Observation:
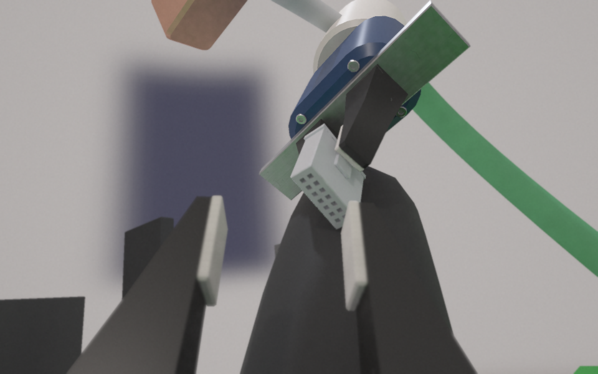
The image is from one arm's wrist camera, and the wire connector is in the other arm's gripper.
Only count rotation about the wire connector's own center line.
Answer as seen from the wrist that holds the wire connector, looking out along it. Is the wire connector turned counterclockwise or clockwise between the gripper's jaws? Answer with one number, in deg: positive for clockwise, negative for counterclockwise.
-10
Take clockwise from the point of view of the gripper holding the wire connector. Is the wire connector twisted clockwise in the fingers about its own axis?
no
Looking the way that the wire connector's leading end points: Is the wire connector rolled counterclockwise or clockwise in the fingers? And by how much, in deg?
10 degrees counterclockwise
